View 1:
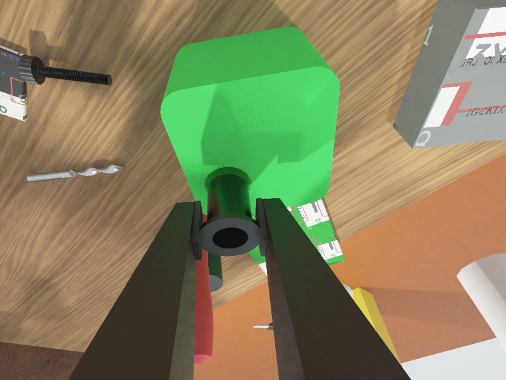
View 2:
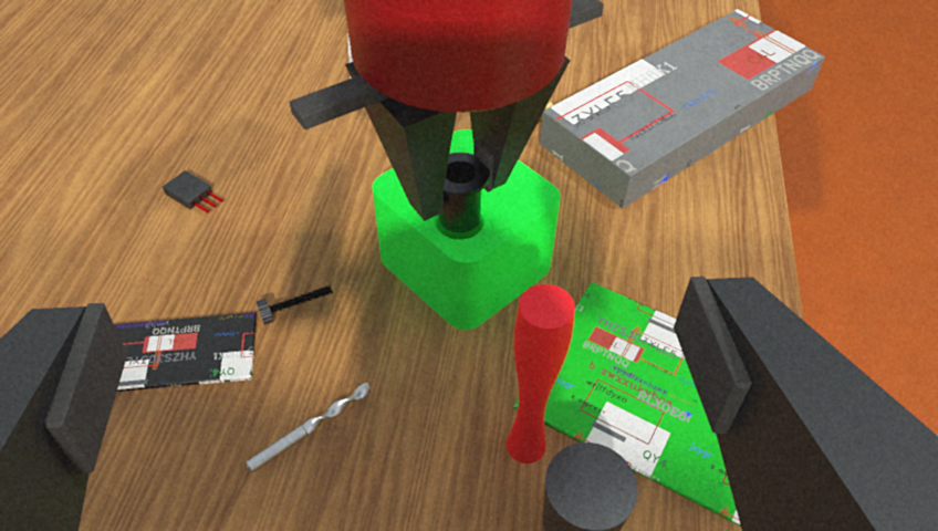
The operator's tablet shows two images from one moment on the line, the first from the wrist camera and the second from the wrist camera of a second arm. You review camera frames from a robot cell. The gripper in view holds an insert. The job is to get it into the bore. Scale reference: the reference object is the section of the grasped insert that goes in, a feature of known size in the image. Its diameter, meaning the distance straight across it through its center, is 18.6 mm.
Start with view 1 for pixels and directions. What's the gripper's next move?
It's lined up and straight, so slide it straight in.
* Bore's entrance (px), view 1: (228,184)
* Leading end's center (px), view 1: (228,189)
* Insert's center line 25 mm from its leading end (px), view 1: (230,233)
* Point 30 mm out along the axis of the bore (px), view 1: (230,238)
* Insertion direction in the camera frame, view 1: [-0.09, -0.70, 0.71]
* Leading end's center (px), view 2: (459,217)
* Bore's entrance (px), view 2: (459,221)
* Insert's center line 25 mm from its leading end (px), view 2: (459,176)
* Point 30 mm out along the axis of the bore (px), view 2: (459,171)
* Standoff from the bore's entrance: 2.8 mm
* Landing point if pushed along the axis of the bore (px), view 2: (459,221)
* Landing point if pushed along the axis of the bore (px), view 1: (228,185)
